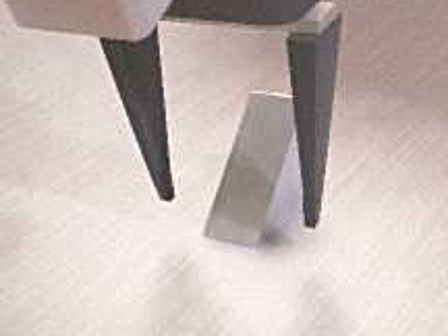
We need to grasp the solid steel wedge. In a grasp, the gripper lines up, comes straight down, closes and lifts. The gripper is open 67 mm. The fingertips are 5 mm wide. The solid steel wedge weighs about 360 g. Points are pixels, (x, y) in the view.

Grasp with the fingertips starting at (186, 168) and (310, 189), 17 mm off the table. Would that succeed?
Yes
